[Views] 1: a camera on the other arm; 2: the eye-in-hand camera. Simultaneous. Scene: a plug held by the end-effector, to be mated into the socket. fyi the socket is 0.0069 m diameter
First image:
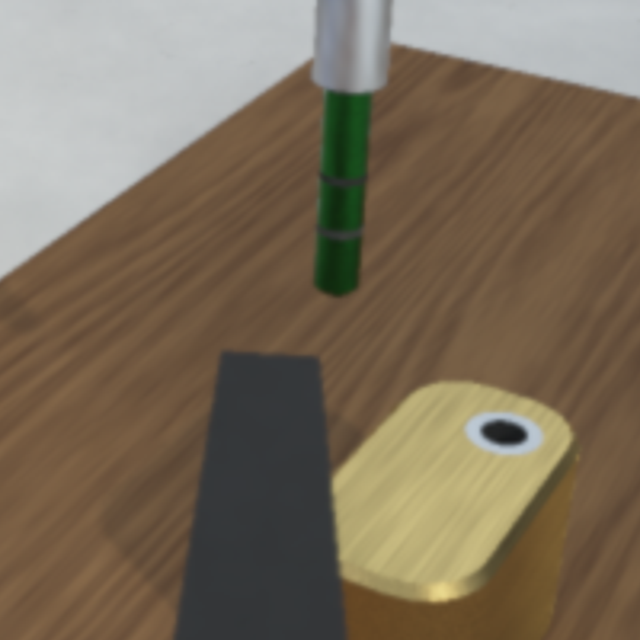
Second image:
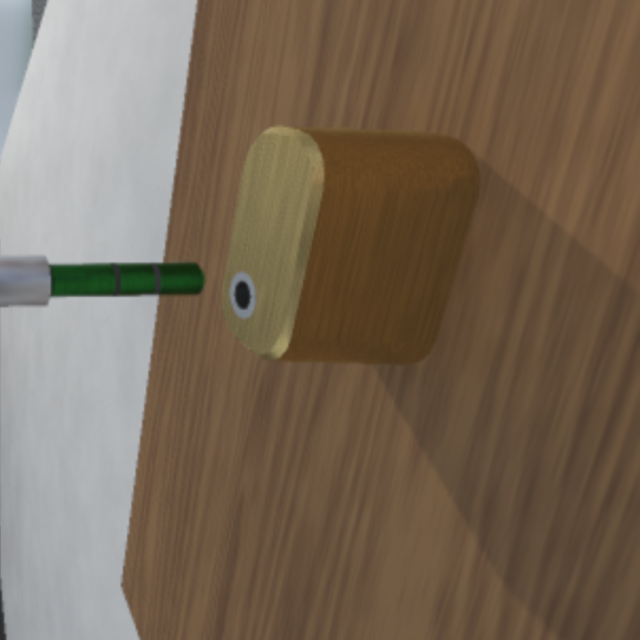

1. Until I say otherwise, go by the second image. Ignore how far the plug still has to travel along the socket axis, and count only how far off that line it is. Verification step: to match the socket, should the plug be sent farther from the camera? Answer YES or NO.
YES
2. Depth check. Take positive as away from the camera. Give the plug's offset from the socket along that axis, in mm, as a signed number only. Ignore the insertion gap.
-25
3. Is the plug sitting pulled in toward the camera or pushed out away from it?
Pulled in toward the camera, 25 mm.
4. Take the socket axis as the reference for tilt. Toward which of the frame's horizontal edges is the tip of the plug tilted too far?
Toward the top edge
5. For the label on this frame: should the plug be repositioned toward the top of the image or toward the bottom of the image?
Bottom
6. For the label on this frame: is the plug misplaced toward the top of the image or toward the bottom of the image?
Top
